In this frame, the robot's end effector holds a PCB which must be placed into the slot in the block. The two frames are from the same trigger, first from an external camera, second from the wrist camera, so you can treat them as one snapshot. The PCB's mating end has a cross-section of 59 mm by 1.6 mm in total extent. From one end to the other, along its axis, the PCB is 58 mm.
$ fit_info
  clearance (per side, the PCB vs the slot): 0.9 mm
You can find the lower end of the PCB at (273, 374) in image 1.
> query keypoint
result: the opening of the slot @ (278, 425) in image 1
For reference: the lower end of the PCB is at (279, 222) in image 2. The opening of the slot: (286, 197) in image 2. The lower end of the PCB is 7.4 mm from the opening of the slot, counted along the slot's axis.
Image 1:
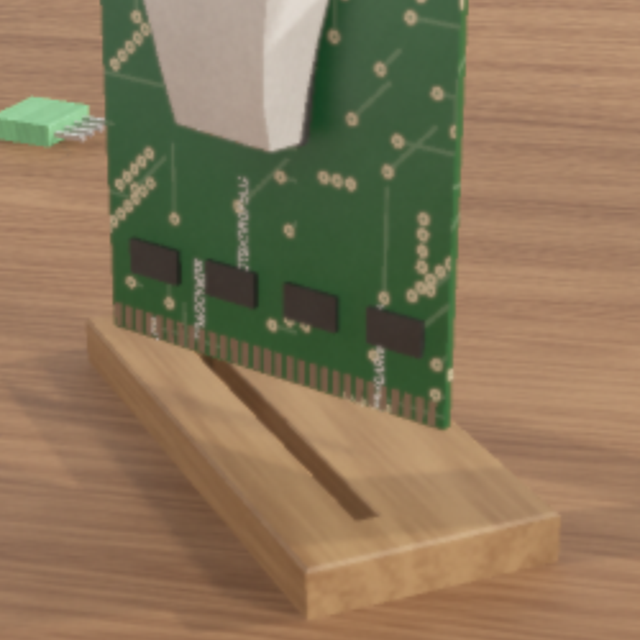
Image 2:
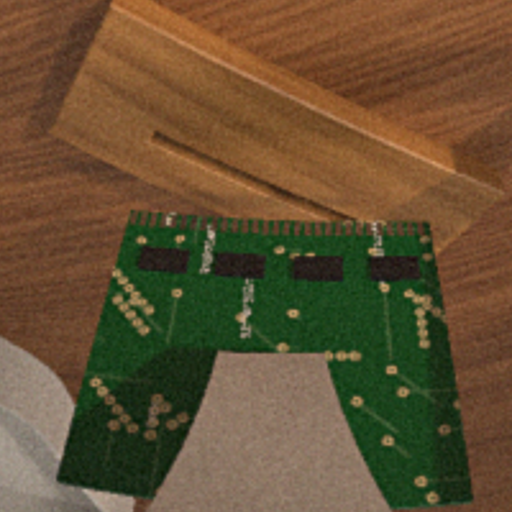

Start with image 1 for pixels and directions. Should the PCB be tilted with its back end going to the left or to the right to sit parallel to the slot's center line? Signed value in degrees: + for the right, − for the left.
-1

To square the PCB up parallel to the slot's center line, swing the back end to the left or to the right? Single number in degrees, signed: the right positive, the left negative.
-1

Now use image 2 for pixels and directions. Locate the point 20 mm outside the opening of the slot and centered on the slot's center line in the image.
(282, 274)

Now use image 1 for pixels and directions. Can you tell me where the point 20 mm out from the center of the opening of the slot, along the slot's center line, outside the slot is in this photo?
(275, 295)

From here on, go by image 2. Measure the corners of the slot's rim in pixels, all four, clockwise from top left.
(155, 131), (409, 240), (400, 248), (148, 142)

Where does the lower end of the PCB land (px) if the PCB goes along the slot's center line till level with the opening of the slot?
(281, 195)

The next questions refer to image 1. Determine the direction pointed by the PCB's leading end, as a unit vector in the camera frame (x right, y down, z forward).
[0.00, 0.87, 0.49]

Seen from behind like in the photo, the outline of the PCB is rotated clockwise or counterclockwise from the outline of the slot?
counterclockwise

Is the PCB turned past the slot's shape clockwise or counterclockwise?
counterclockwise

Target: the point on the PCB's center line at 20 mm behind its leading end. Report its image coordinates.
(273, 241)

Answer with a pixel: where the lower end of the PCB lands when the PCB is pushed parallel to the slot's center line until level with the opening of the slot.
(274, 421)

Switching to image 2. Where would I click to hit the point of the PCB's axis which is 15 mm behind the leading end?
(275, 281)
